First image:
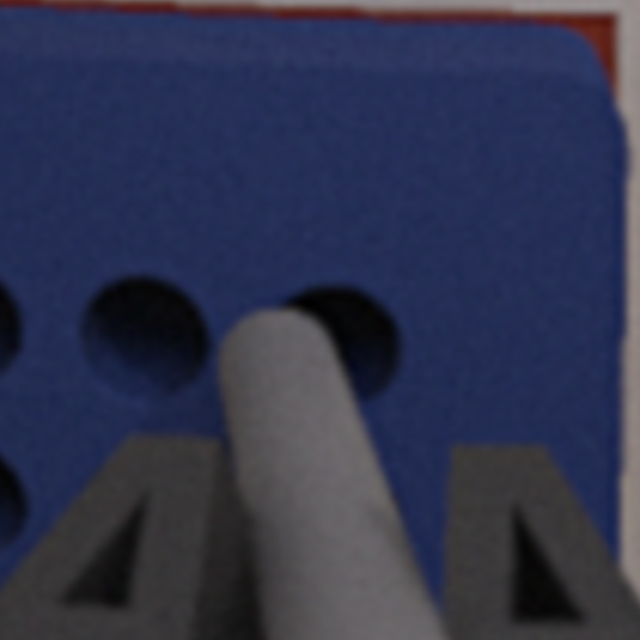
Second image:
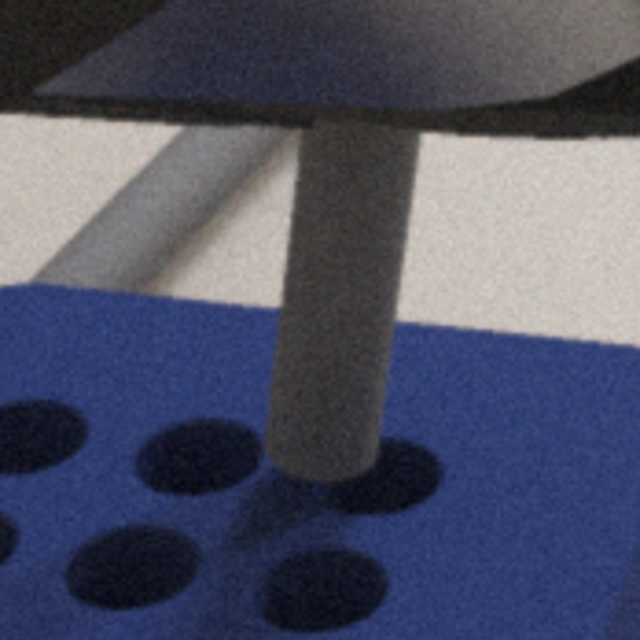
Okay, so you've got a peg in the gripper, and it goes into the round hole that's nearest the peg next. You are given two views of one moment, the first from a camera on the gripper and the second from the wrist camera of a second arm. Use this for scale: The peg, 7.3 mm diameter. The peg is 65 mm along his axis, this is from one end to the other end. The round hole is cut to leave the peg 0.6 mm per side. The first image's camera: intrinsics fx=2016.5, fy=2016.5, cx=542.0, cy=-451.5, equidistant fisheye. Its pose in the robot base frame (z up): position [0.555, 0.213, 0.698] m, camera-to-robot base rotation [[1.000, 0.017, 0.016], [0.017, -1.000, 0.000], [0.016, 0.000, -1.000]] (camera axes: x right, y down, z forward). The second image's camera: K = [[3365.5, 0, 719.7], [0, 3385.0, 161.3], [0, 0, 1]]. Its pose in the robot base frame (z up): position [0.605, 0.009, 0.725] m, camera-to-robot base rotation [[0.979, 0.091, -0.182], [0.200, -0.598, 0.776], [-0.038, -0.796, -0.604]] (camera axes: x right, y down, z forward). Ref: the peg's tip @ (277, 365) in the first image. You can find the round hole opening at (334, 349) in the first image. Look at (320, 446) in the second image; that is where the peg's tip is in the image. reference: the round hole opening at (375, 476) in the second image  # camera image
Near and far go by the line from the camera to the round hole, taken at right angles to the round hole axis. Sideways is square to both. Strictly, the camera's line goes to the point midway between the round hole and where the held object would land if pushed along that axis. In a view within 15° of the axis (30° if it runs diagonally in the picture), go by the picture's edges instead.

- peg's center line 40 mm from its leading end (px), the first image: (345, 607)
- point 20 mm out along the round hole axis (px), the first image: (303, 443)
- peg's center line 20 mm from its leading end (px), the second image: (354, 189)
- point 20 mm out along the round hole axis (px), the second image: (355, 210)
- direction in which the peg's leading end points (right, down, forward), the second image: [-0.17, 0.83, 0.53]
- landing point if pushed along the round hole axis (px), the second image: (323, 475)
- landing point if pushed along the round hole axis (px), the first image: (281, 355)
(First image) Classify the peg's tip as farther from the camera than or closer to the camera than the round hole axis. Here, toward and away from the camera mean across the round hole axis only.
farther
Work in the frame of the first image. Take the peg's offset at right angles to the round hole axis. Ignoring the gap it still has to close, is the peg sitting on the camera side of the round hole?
No
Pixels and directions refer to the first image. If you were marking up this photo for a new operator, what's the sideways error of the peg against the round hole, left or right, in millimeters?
Left, 3.0 mm
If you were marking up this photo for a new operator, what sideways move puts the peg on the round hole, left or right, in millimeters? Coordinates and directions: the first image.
Right, 3.0 mm
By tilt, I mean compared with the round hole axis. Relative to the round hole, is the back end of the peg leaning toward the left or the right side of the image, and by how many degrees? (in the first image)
Toward the right side, 10 degrees
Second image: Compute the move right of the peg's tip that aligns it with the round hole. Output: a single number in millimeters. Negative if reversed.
3.4
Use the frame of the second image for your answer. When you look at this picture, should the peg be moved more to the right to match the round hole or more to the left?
right
